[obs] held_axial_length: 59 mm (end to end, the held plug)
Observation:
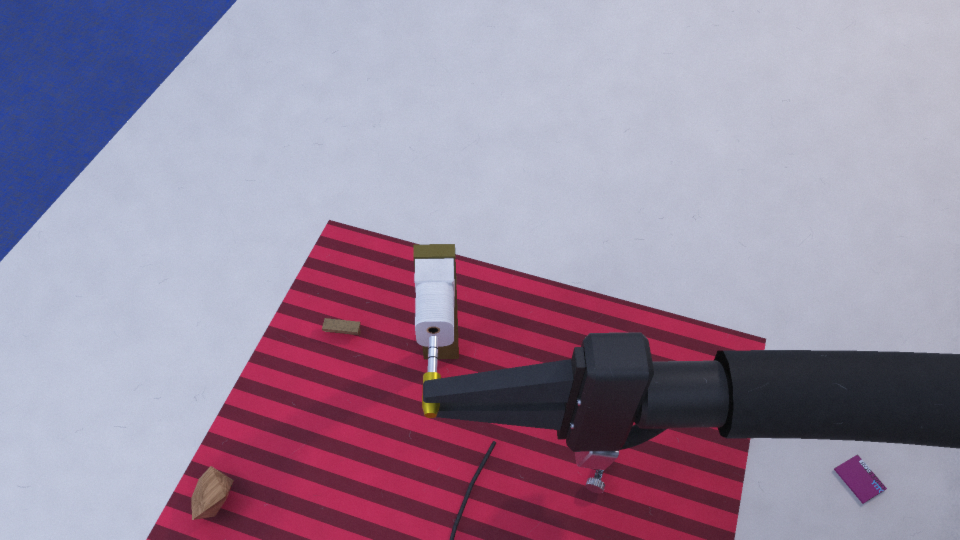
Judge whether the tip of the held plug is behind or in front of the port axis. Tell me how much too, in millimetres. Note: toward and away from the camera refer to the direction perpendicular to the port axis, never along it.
behind, 0.1 mm
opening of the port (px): (433, 330)
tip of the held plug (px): (433, 337)
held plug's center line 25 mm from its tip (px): (432, 369)
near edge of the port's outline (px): (433, 327)
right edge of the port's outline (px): (438, 330)
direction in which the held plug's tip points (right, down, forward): [0.00, -0.81, 0.59]
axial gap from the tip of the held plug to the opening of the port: 5.7 mm
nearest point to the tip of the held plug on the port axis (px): (433, 337)
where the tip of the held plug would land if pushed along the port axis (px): (433, 330)
